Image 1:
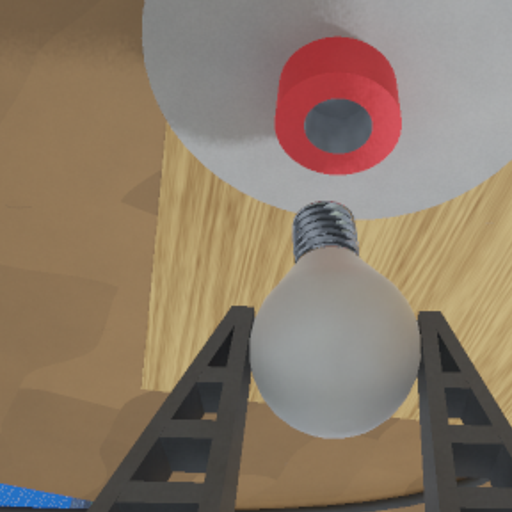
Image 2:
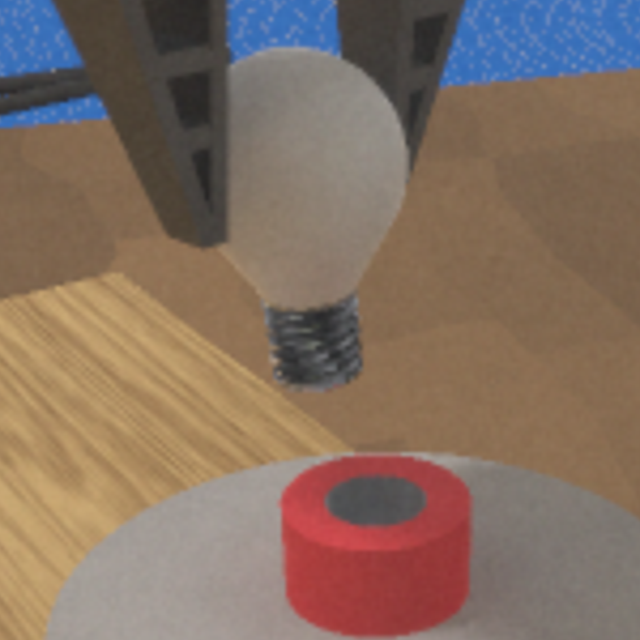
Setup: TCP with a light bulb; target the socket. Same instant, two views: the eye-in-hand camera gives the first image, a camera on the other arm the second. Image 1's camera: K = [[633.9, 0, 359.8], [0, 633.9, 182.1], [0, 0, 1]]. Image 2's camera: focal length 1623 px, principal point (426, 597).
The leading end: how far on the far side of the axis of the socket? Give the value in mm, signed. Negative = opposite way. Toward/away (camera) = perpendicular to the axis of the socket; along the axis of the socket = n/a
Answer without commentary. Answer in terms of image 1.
15

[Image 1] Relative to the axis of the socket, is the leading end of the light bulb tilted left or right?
left

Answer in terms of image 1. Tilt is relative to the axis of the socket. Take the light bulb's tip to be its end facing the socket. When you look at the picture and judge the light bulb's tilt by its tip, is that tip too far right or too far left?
The tip is too far left.
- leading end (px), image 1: (323, 221)
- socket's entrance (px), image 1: (338, 127)
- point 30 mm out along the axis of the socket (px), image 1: (339, 223)
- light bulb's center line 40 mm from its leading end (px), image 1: (339, 386)
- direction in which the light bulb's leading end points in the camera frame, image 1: [-0.11, -0.66, 0.74]
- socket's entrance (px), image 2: (375, 500)
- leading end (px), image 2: (317, 371)
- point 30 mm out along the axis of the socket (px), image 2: (371, 311)
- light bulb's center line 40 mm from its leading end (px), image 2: (288, 108)
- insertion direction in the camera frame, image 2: [0.00, 0.83, 0.56]
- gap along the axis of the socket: 15 mm
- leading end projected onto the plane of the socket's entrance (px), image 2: (321, 459)
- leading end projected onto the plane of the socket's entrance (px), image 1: (324, 177)
